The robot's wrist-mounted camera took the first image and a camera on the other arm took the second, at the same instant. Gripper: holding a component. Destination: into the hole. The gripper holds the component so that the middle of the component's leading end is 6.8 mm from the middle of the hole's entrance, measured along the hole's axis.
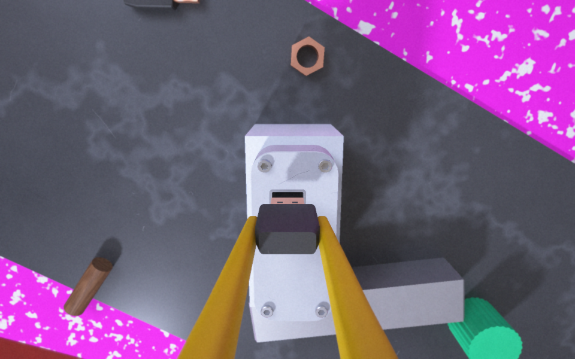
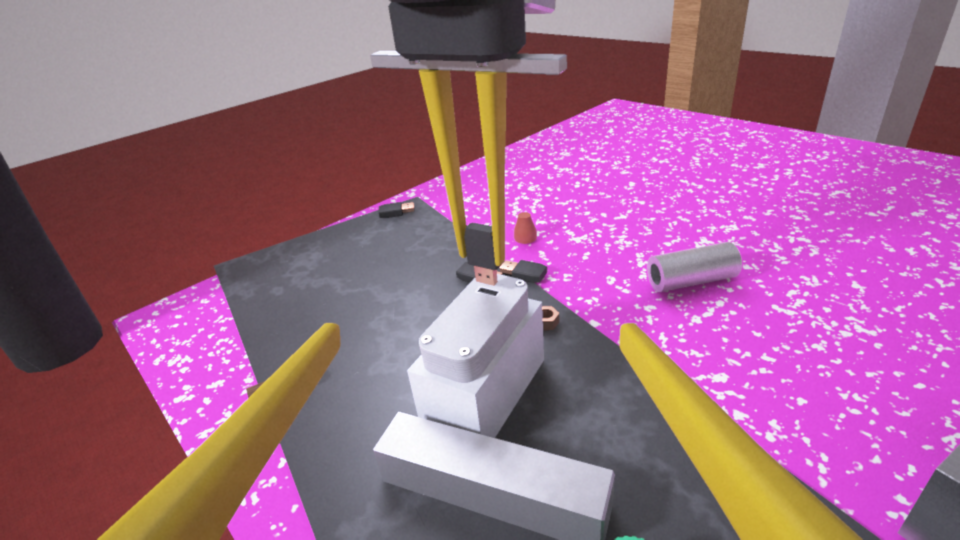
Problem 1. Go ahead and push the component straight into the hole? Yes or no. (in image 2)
Yes. It's lined up and straight, so guide it straight in.
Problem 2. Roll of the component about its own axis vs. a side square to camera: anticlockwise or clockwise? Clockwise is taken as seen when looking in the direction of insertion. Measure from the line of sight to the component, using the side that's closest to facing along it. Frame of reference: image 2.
clockwise
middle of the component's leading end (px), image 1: [287, 203]
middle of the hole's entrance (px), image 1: [287, 197]
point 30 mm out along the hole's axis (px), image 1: [287, 226]
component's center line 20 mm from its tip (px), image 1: [287, 223]
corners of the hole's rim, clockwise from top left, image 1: [271, 191], [303, 191], [303, 203], [272, 203]
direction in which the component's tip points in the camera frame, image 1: [0.00, -0.25, 0.97]
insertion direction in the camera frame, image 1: [0.00, -0.25, 0.97]
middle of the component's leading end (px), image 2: [486, 281]
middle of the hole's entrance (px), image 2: [487, 291]
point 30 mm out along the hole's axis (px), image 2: [483, 246]
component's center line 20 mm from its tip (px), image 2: [483, 251]
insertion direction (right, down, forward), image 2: [0.09, 0.83, 0.55]
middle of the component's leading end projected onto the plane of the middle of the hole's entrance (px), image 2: [487, 291]
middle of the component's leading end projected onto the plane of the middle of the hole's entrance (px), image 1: [287, 197]
